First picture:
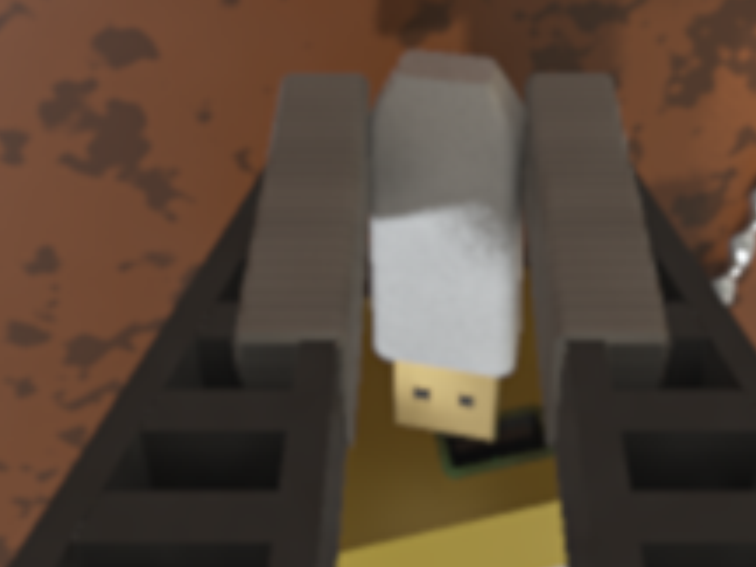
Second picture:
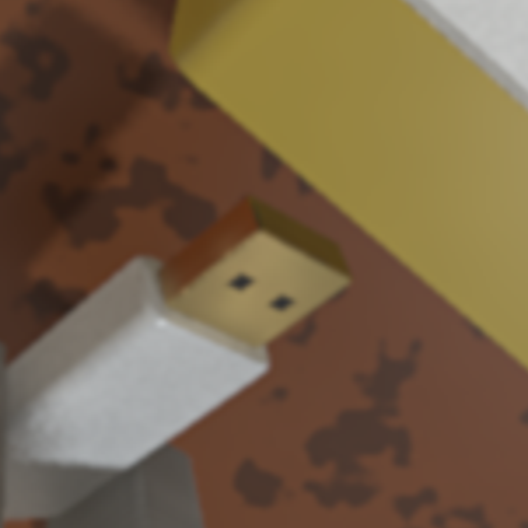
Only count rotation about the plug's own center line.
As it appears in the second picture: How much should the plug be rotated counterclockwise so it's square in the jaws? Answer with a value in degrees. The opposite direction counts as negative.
-11
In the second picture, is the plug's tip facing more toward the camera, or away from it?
Toward
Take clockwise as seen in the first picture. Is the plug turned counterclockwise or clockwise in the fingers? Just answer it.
Clockwise
